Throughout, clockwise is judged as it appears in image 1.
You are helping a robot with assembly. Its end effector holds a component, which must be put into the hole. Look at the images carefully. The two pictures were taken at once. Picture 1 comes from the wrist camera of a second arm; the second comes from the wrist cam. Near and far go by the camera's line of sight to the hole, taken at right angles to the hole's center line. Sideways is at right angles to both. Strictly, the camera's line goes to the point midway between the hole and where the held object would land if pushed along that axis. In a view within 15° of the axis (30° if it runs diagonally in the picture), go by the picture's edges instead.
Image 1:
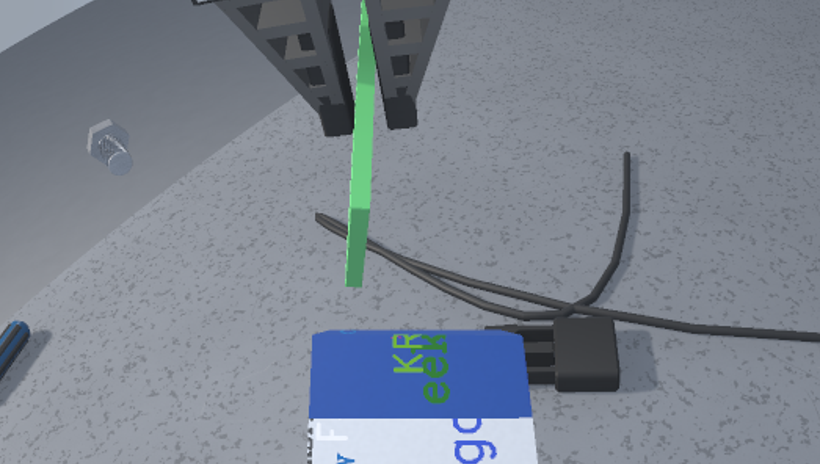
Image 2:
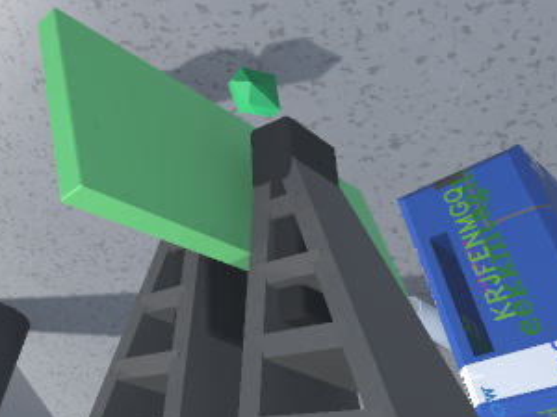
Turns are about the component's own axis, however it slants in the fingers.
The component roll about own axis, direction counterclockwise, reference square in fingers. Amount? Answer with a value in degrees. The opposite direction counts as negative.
-12
